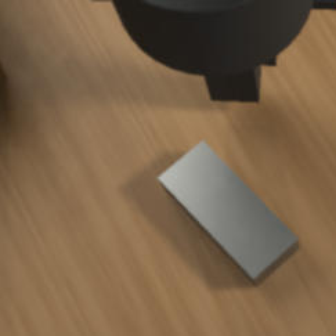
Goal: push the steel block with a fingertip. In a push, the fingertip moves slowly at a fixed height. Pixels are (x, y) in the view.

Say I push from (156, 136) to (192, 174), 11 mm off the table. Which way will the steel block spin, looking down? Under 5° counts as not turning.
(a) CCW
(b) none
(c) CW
b
